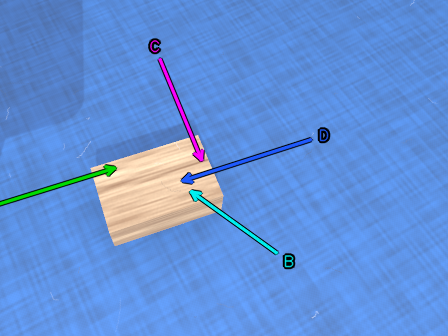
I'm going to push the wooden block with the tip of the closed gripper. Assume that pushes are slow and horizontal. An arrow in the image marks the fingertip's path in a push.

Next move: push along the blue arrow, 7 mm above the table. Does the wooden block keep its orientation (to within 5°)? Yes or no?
Yes
